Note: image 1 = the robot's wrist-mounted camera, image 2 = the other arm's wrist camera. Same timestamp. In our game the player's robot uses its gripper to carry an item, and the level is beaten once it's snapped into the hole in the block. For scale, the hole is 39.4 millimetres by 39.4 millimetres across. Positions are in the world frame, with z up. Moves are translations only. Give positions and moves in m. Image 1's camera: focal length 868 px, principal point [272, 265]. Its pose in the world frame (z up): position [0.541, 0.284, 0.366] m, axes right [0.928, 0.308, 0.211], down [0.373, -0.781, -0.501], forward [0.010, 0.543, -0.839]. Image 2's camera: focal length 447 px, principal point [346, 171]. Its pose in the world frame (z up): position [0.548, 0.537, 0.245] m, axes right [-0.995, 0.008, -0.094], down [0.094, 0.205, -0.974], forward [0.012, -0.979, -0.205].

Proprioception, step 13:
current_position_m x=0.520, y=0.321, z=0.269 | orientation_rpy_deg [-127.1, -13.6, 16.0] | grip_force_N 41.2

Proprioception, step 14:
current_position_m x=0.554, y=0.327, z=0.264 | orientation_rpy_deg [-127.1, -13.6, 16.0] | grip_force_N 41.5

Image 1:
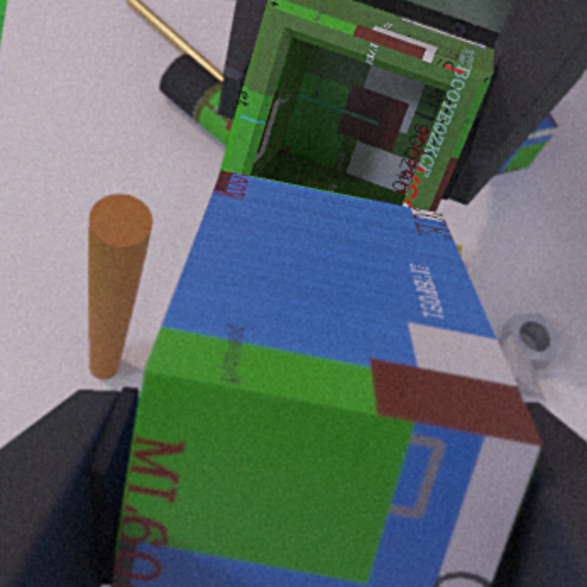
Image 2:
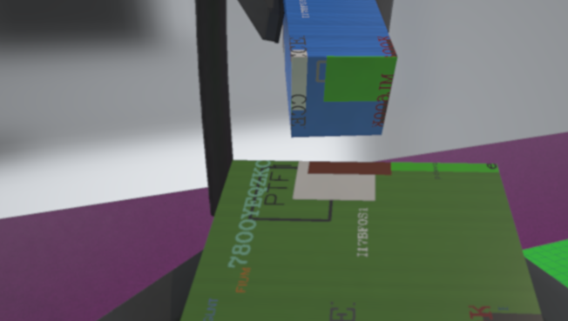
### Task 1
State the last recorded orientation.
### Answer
[-127.1, -13.6, 16.0]
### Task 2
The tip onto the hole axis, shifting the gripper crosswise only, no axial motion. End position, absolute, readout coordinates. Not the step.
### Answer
x=0.545, y=0.332, z=0.270
